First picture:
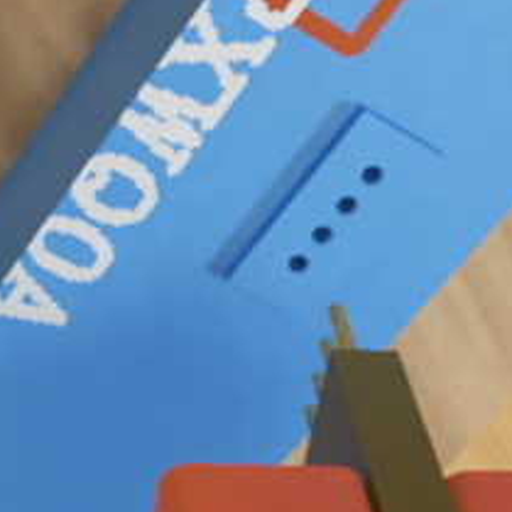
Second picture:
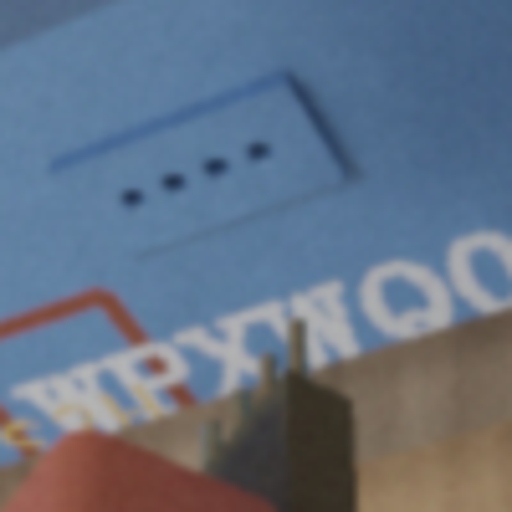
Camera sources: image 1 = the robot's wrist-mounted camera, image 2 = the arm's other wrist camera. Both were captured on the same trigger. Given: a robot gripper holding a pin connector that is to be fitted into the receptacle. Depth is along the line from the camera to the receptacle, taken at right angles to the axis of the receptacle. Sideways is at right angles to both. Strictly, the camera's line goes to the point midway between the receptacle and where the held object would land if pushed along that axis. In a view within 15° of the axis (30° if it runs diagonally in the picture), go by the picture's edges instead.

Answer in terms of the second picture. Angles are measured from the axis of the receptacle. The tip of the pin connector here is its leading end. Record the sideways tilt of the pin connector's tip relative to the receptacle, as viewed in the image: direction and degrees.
Left, 4.7°
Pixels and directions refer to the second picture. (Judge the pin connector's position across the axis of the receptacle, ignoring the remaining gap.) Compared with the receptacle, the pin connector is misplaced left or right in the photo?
Right
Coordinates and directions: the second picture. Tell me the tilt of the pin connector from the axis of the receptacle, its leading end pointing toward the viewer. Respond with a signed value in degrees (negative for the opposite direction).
-4.8
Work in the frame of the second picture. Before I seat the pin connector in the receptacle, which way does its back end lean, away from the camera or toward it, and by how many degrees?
Toward the camera, by 4.8 degrees.
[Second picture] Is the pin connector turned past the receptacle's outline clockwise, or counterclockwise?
counterclockwise
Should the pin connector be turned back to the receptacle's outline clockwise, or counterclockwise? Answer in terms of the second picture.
clockwise
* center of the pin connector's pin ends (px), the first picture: (324, 361)
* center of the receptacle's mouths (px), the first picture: (334, 221)
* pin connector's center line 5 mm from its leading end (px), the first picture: (341, 417)
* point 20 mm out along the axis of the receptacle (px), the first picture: (429, 391)
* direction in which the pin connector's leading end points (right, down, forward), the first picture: [0.04, -0.63, 0.78]
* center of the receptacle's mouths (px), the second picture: (196, 177)
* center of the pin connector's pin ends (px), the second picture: (254, 376)
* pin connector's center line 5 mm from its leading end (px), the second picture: (254, 448)
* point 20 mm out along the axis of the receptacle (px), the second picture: (147, 461)
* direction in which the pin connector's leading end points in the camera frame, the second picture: [0.00, -0.73, 0.68]
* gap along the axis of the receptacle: 13.8 mm
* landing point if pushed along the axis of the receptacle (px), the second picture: (278, 187)
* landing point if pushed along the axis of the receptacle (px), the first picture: (271, 247)
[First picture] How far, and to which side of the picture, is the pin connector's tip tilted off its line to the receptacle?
5.2° to the right
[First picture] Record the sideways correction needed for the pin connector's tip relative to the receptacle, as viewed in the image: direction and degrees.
Left, 5.2°
